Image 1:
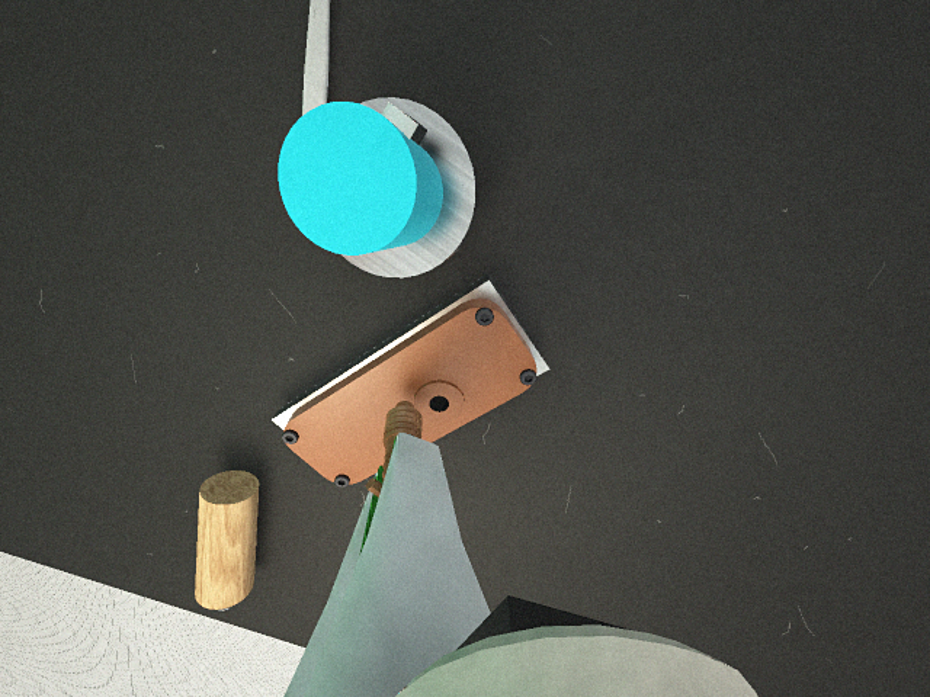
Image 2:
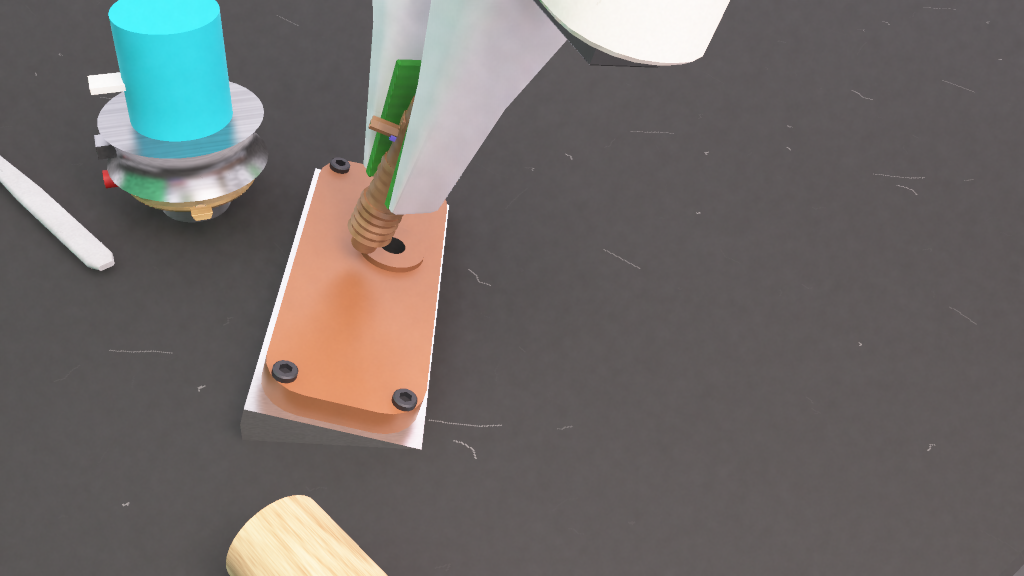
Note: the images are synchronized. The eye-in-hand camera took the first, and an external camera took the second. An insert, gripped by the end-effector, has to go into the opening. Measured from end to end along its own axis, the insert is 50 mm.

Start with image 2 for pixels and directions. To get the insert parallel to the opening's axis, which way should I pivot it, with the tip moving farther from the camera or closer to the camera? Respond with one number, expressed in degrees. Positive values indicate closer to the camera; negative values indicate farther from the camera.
+2
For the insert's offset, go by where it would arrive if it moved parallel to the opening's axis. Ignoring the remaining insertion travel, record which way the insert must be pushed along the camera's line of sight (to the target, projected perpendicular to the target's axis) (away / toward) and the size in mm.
Away, 9.7 mm
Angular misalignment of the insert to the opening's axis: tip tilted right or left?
Left
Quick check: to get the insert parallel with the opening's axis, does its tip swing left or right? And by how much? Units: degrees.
Right, 7 degrees
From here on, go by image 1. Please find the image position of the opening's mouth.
(439, 404)
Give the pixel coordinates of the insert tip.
(405, 407)
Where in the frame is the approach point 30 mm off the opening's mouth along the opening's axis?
(436, 460)
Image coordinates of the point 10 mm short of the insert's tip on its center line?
(403, 427)
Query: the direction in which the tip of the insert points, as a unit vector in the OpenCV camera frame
[-0.06, -0.59, 0.81]
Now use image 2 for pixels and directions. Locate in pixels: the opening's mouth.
(392, 245)
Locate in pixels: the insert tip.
(363, 244)
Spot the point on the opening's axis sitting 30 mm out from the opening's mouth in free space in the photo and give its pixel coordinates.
(418, 163)
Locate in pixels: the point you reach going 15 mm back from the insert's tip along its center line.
(381, 206)
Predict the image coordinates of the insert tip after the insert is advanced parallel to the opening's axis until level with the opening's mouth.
(359, 256)
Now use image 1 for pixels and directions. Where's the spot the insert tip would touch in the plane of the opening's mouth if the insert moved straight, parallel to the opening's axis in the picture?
(406, 400)
